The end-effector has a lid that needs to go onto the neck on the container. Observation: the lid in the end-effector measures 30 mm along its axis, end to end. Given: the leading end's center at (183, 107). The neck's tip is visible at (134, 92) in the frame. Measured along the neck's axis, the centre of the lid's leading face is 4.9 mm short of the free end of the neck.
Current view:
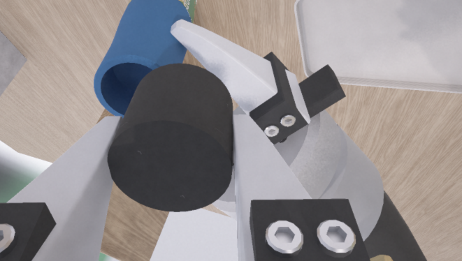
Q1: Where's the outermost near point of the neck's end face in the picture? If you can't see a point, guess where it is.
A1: (140, 58)
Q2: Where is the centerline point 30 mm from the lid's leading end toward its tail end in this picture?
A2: (169, 170)
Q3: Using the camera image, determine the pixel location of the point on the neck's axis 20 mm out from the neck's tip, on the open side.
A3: (120, 129)
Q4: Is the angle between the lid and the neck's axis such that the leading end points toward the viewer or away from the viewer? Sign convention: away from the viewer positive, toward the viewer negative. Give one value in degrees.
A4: 2
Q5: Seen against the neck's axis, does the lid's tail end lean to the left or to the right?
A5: Left
